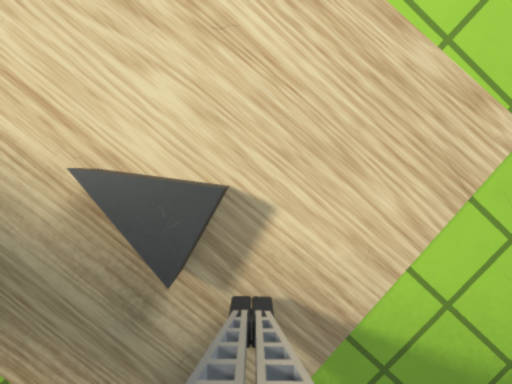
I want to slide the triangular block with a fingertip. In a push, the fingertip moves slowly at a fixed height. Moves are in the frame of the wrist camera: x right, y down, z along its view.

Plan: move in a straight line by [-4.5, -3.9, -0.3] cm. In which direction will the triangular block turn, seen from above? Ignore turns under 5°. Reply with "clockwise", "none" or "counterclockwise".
clockwise

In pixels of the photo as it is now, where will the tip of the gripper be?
[166, 236]

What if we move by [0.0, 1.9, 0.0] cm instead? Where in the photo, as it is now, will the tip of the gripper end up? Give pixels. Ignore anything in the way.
[251, 344]

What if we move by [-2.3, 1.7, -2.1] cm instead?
[200, 362]

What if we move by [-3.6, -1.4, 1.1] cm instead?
[189, 277]

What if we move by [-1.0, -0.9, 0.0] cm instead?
[232, 292]

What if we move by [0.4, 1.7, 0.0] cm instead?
[259, 340]

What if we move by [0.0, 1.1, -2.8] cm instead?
[250, 357]
